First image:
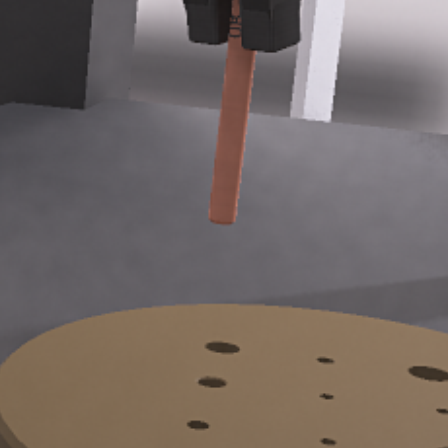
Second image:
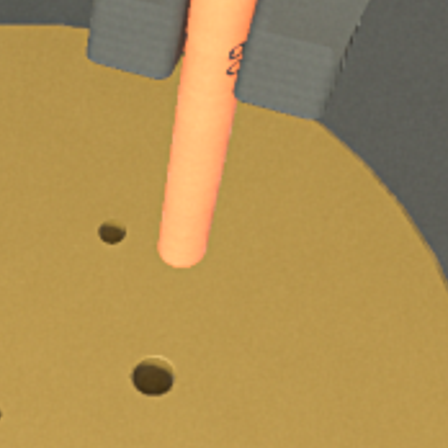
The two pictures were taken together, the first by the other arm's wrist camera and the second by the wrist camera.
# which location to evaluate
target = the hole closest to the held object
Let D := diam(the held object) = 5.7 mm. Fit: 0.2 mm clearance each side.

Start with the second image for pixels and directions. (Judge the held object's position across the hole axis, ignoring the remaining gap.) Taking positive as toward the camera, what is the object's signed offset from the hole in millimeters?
-2.6 mm
